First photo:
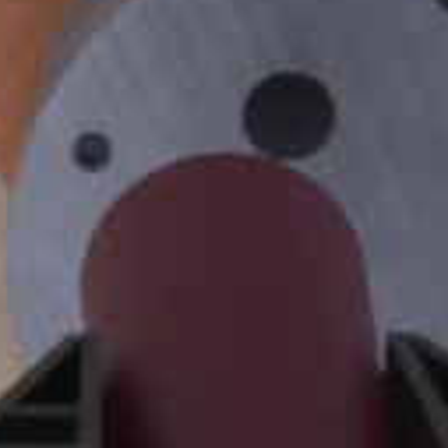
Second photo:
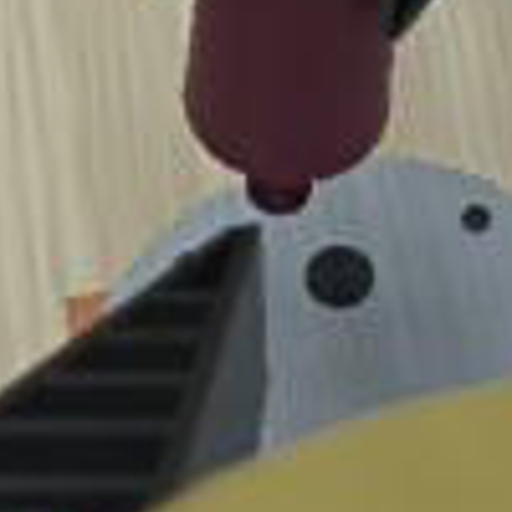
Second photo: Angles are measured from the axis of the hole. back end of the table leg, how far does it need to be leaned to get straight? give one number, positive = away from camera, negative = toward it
-3°
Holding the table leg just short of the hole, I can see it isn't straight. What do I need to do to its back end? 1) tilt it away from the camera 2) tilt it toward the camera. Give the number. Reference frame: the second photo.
2
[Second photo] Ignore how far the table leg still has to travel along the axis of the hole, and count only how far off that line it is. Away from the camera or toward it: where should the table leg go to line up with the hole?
Toward it
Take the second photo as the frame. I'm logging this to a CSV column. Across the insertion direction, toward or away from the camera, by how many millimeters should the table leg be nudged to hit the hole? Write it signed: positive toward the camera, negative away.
1.2
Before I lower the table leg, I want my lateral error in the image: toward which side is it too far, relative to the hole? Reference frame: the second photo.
The left.
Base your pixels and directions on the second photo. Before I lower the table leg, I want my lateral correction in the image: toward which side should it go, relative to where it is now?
The right.
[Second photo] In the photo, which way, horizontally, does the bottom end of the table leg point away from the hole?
Left
